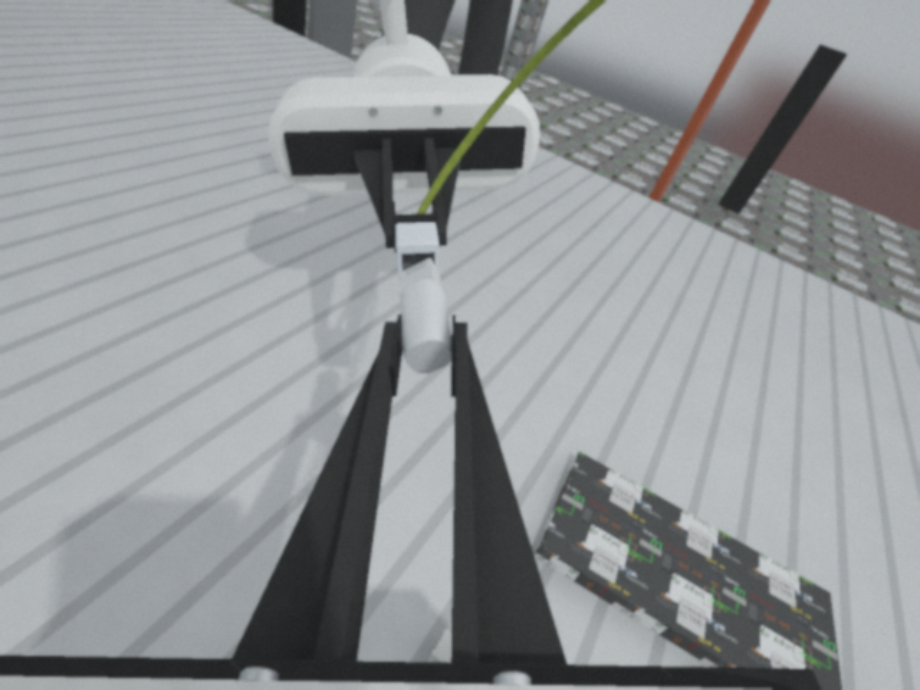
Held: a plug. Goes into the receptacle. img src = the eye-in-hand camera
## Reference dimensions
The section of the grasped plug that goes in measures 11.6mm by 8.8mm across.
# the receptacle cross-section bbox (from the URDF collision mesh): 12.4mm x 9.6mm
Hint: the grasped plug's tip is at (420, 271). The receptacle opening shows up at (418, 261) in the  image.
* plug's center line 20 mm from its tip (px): (423, 305)
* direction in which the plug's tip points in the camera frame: [-0.10, -0.65, 0.75]
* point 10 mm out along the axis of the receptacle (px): (419, 276)
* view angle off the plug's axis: 34°
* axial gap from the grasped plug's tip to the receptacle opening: 0.0129 m
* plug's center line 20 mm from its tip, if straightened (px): (423, 305)
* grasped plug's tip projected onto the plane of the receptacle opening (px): (418, 252)
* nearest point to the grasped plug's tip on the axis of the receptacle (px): (420, 280)

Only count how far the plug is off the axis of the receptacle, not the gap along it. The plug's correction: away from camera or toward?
Away from the camera.

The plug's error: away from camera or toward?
Toward the camera.

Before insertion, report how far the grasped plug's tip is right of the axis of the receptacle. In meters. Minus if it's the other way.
+0.0003

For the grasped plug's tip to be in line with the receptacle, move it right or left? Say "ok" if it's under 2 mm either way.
ok

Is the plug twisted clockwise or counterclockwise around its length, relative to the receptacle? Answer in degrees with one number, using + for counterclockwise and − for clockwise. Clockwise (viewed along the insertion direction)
+27

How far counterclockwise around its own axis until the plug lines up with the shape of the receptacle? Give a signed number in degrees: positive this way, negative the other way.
-27
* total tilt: 0°
